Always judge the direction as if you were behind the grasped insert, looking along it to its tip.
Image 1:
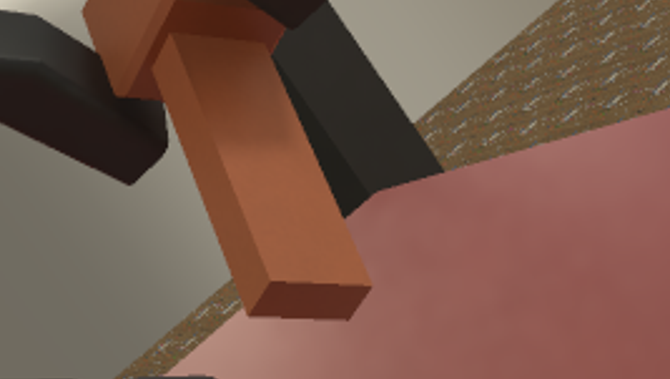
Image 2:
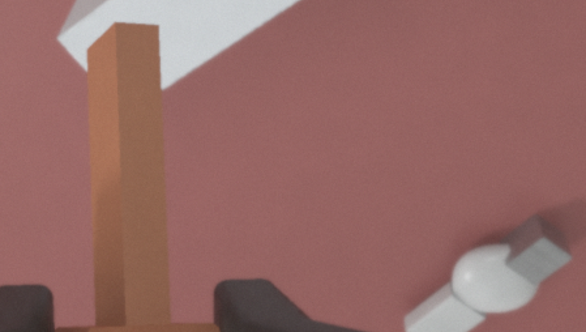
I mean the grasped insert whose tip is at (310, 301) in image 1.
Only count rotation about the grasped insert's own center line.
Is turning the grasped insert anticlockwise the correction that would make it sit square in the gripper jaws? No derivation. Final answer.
Yes
